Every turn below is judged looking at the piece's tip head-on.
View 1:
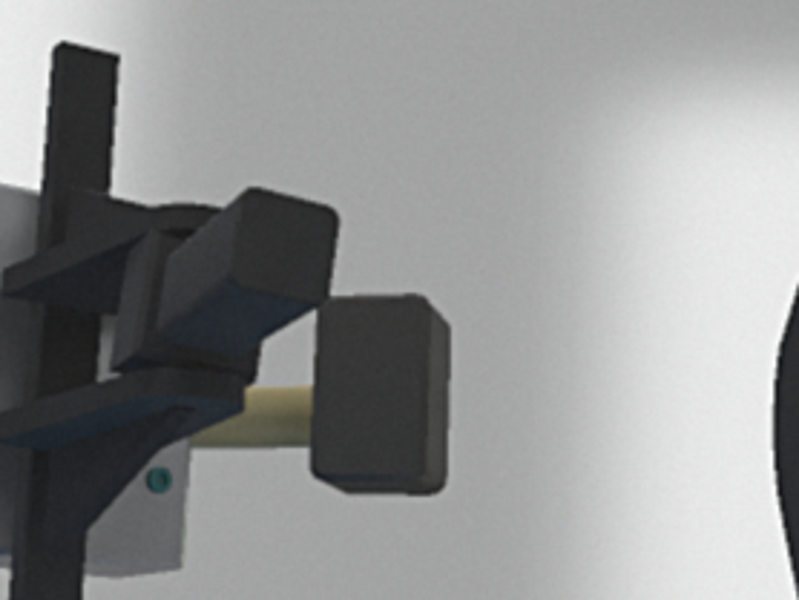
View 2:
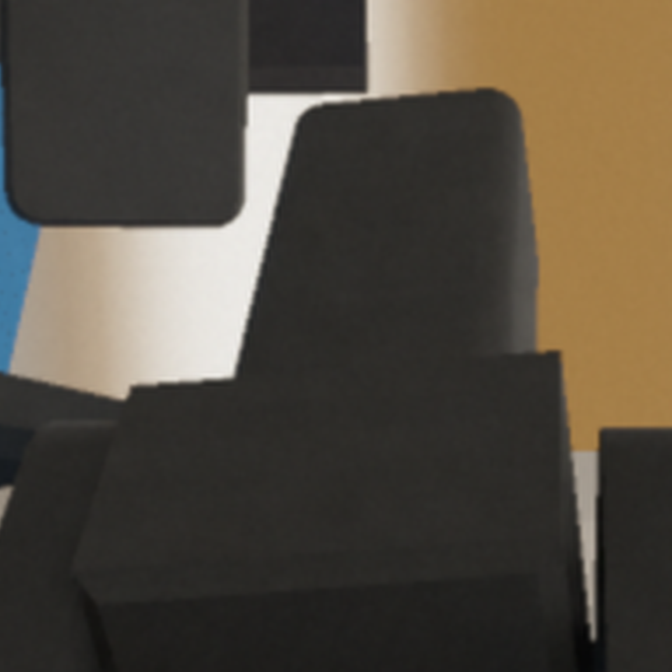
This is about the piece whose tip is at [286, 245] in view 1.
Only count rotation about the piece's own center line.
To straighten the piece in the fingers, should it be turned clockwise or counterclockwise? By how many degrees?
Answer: 6° counterclockwise
